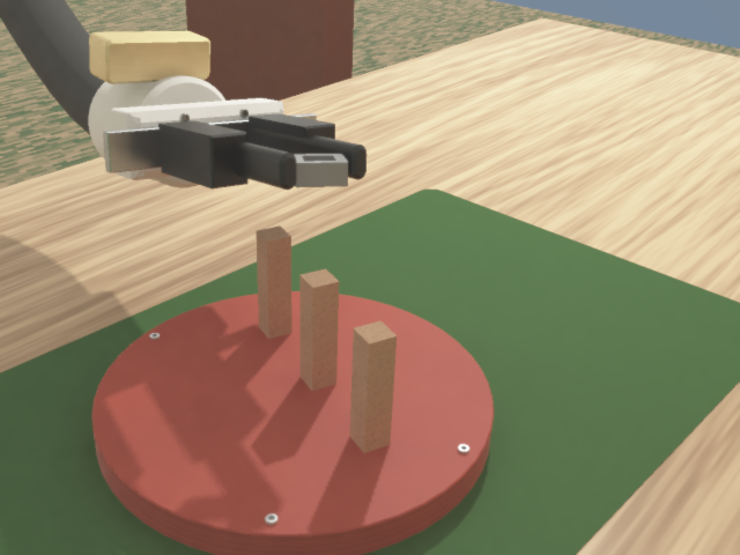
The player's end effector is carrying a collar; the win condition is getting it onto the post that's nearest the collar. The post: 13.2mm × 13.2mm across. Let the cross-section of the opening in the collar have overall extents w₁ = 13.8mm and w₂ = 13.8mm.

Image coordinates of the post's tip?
(319, 278)
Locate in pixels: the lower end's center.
(319, 182)
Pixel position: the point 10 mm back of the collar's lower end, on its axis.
(318, 159)
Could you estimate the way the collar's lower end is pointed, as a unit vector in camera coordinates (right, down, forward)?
[-0.01, 0.96, 0.29]
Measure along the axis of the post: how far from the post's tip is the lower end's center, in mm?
45.3 mm
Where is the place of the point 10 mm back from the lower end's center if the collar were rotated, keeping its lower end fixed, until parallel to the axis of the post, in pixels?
(319, 160)
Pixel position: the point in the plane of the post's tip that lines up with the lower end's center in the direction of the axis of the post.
(318, 272)
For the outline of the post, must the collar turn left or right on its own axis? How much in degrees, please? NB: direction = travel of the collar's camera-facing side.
Right, 21 degrees
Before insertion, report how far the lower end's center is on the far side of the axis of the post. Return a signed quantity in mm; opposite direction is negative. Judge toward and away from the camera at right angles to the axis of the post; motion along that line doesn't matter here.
5.4
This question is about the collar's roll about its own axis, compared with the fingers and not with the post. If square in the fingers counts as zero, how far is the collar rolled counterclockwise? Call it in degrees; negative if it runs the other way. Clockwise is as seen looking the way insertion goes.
-30
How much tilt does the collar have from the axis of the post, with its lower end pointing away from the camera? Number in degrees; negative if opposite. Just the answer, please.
-12
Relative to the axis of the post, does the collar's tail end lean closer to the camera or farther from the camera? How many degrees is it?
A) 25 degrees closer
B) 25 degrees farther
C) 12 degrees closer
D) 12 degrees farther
D
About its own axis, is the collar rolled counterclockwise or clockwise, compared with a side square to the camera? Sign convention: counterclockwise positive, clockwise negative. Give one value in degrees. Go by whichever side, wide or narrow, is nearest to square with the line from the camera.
6
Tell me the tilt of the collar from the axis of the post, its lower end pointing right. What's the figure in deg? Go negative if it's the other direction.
1
